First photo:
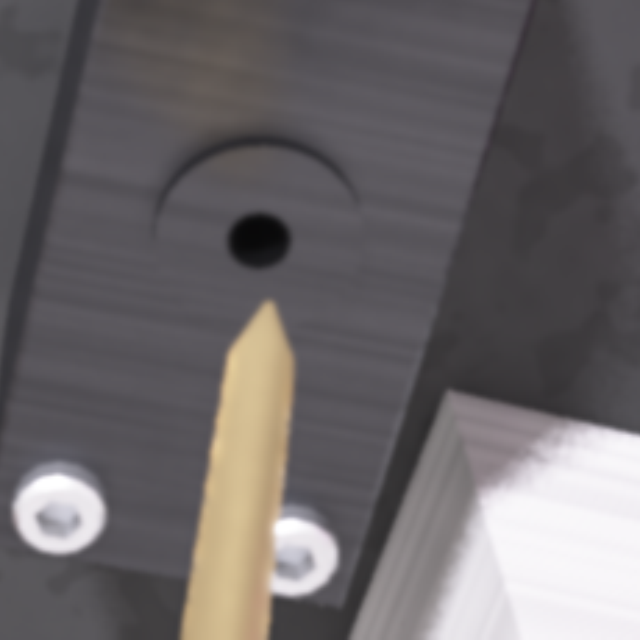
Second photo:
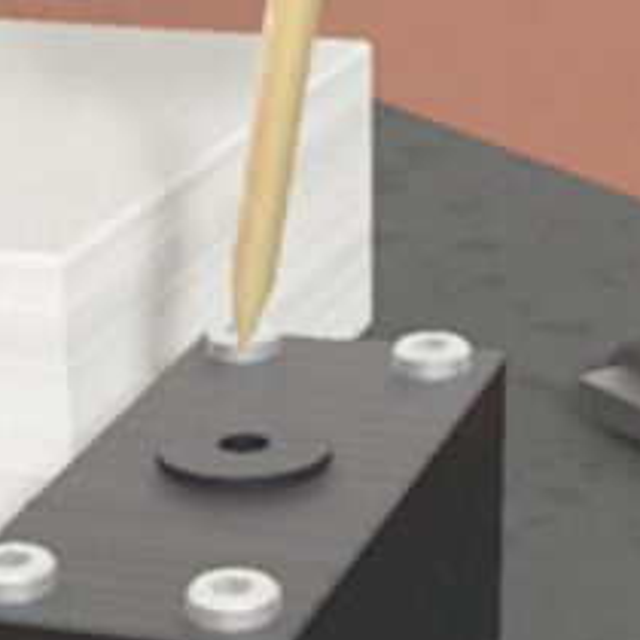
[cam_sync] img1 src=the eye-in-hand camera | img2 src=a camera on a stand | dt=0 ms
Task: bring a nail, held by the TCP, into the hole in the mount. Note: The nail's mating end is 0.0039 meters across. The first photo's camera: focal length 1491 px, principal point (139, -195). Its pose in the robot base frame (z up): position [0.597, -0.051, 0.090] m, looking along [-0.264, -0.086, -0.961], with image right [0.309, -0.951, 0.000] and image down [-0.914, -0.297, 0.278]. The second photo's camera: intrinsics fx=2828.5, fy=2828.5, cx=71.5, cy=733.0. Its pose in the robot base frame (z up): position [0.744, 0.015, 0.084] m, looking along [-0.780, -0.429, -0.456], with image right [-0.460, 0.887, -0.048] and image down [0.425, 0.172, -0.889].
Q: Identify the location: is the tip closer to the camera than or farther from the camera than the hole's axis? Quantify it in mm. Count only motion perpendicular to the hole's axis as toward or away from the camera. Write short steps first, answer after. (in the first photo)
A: The first photo: tip at (269, 305), hole at (259, 240)
The second photo: tip at (240, 350), hole at (243, 443)
Let g be the gap along the axis, d the offset away from the first photo's camera, and s the offset to the right in the first photo
s ≈ 0.1 mm
In the first photo it looks 4.0 mm out along the axis: 0.54 g + 0.84 d = 4.0
In the second photo it looks 7.5 mm out along the axis: 0.93 g + 0.36 d - 0.01 s = 7.5
Solving: g = 8.3 mm, d = -0.6 mm
=> 0.6 mm closer

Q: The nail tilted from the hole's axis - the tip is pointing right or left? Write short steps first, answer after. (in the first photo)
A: Tip at (269, 305)
20 mm back along its center line: (237, 537)
If it were straight, that would be at (302, 539)
The difference has a component of 63.7 px left
At about 19.51 px/mm, that's 63.7 / 19.51 = 3.3 mm
Its rear end leans asin(3.3 / 20) = 9° that way, so its tip points right
=> right
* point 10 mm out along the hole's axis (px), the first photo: (271, 329)
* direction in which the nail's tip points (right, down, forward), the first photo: [0.16, -0.28, 0.95]
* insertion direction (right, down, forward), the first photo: [0.00, -0.28, 0.96]
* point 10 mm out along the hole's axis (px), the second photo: (241, 327)
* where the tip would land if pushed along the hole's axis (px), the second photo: (243, 445)
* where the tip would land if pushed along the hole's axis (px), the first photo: (259, 233)
